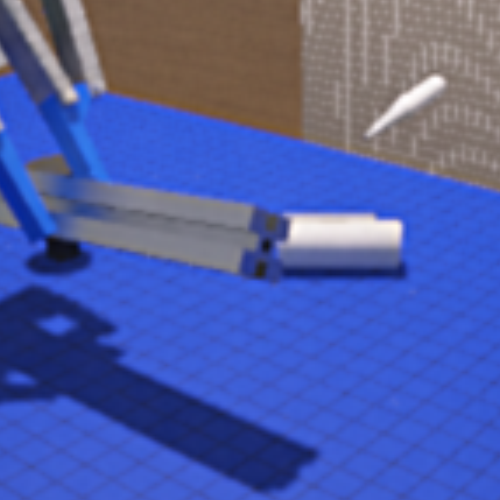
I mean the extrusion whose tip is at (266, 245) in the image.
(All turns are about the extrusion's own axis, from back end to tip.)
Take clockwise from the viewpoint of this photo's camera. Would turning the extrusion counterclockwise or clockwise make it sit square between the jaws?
counterclockwise
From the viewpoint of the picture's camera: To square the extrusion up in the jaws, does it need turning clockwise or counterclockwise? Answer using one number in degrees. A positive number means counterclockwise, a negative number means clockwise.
30
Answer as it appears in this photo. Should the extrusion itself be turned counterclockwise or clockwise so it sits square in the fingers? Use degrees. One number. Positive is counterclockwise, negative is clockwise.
30
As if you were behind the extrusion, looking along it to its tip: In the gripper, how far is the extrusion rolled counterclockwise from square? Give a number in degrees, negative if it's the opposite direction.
30
